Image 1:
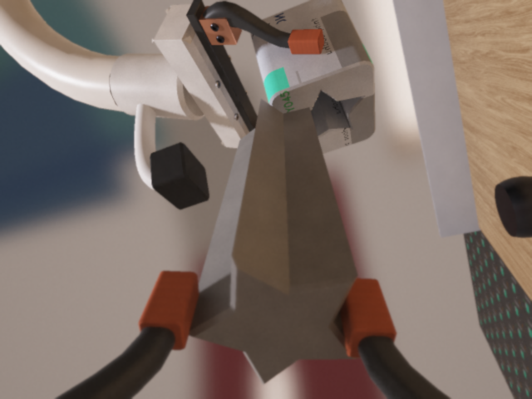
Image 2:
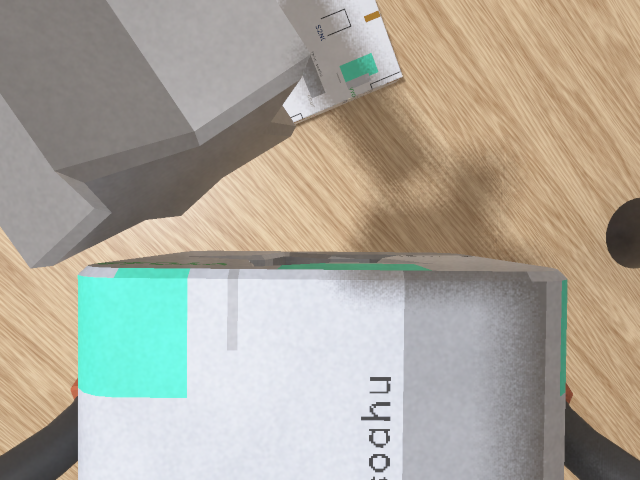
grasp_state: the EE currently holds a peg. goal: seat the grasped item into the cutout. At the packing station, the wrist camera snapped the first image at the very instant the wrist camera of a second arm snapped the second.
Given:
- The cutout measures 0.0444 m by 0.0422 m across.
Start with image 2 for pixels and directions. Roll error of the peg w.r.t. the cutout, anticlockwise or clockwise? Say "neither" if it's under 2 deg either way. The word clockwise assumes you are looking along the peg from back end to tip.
Anticlockwise
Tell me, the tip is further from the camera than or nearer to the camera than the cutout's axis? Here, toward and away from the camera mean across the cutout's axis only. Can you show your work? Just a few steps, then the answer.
Image 2: tip at (190, 179), cutout at (311, 257)
Image 1: tip at (279, 134), cutout at (326, 117)
Let g be the gap along the axis, d the offset away from image 2's camera, and s the offset to the right in image 2
s ≈ -18.9 mm
In image 2 it looks 10.1 mm out along the axis: 1.0 g + 0.06 d + 0.01 s = 10.1
In image 1 it looks -27.7 mm across the axis (right is positive): 1.0 d + 0.05 s = -27.7
Solving: g = 11.9 mm, d = -26.8 mm
=> Nearer
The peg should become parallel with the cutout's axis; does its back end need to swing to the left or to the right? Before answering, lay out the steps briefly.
Tip at (190, 179)
20 mm back along its center line: (101, 47)
If it were straight, that would be at (191, 23)
The difference has a component of 91.6 px to the left
At about 8.18 px/mm, that's 91.6 / 8.18 = 11.2 mm
Its back end leans asin(11.2 / 20) = 34° that way, so its tip points to the right
=> Right
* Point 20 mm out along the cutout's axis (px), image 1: (336, 143)
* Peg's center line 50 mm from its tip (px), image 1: (279, 171)
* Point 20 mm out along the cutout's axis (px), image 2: (312, 156)
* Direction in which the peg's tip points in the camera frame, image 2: [0.55, 0.83, 0.05]
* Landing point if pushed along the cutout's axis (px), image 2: (190, 269)
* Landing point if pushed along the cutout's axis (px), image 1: (274, 118)
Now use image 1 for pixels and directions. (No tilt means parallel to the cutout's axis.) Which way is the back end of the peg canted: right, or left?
It's canted left.
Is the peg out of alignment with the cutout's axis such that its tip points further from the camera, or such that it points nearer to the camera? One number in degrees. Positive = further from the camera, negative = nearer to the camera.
34
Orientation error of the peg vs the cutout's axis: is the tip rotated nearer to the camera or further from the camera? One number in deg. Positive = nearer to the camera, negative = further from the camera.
-34
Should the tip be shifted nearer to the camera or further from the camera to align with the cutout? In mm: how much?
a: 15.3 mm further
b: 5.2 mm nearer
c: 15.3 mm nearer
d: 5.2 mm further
a
